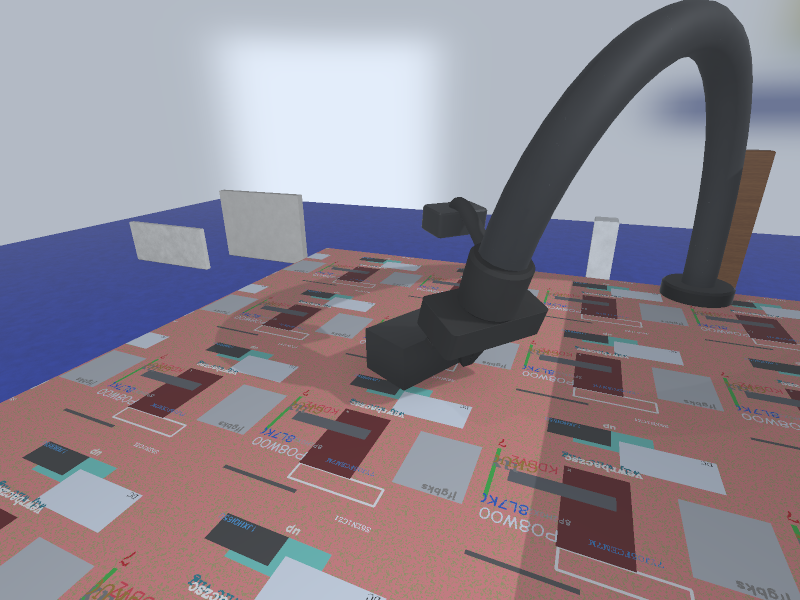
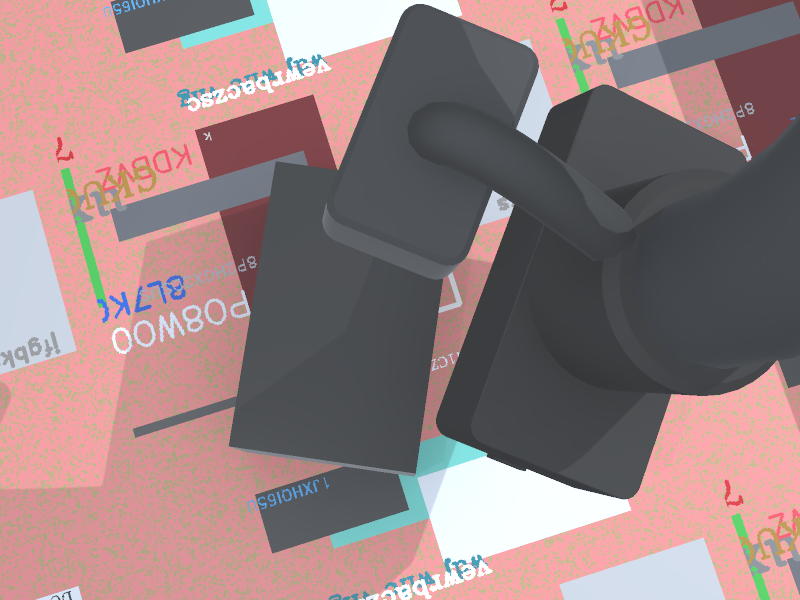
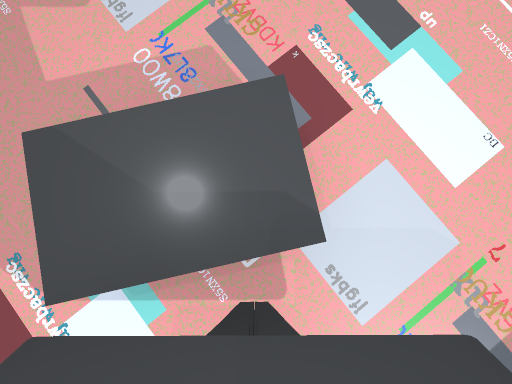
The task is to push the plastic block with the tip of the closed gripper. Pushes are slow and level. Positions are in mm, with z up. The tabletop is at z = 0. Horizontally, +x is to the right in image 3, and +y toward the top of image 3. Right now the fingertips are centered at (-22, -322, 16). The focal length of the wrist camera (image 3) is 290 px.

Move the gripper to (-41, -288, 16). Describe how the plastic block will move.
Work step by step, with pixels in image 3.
The push goes from (254, 308) to (208, 224).
In image 3, it goes mostly up.
The center of mass is at (186, 193). Projected to the push's height, it's at (190, 194).
The push's line passes through the center of mass.
Pushing up, through the center of mass, slides it with almost no turn.
Answer: It slides along with almost no turn.
